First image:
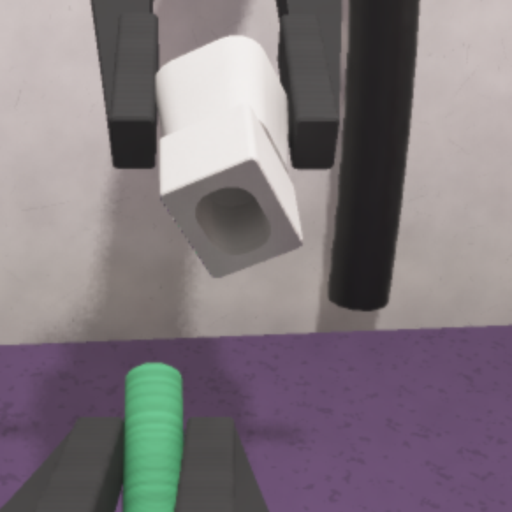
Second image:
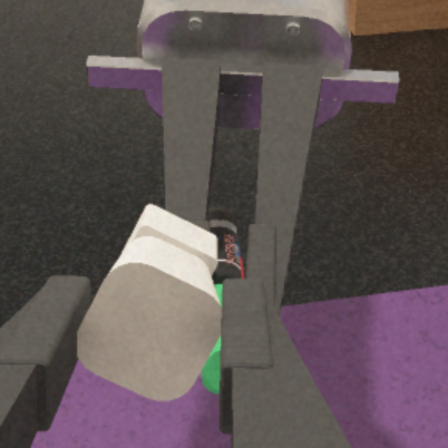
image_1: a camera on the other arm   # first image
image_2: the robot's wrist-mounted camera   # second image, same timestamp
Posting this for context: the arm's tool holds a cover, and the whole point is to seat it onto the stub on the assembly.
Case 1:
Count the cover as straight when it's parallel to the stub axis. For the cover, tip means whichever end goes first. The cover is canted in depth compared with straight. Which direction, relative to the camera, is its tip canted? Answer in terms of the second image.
Toward the camera
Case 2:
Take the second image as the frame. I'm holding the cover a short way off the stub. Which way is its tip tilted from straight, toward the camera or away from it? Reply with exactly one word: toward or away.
toward
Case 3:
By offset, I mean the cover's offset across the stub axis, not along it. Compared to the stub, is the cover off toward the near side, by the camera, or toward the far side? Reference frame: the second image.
Toward the near side, 31 mm.
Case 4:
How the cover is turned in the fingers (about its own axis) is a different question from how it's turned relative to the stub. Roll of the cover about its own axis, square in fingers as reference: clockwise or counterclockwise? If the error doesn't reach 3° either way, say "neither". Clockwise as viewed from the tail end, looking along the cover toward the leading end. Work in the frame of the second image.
clockwise
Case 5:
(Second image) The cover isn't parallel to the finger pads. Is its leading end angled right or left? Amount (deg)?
1° left
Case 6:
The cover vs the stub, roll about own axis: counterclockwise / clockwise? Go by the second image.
clockwise
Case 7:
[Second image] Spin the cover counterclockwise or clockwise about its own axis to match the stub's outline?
counterclockwise
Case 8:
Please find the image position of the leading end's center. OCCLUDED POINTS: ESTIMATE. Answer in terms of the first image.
(233, 222)
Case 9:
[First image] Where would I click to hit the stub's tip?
(154, 381)
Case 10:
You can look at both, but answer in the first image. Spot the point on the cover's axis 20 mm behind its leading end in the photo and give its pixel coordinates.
(227, 154)
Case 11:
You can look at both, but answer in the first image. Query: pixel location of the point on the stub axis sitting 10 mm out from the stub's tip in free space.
(153, 340)
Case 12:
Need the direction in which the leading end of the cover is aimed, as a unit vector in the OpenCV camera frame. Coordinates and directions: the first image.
[0.06, 0.69, -0.72]
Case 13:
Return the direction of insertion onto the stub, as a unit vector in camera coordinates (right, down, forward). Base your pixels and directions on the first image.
[0.06, 0.72, -0.69]
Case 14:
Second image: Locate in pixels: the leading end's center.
(162, 260)
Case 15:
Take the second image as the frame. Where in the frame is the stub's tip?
(222, 370)
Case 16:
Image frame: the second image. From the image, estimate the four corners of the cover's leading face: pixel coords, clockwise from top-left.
(148, 202), (219, 236), (175, 317), (105, 284)
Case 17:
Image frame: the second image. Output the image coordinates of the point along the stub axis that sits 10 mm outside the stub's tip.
(223, 388)
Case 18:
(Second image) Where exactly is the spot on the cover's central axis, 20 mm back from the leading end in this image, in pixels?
(156, 293)
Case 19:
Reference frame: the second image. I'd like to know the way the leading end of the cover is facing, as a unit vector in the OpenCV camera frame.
[-0.02, -0.23, 0.97]
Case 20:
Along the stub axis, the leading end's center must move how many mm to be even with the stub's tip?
10 mm
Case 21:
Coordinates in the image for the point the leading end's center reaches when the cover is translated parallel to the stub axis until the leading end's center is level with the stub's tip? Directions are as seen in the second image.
(164, 249)
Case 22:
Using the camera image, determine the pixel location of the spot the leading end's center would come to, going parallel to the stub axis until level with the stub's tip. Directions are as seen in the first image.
(236, 260)
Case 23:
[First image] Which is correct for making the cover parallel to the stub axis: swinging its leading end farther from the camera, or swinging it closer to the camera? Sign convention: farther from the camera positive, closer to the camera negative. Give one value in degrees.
2
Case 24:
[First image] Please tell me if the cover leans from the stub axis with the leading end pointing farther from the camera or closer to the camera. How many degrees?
2° closer
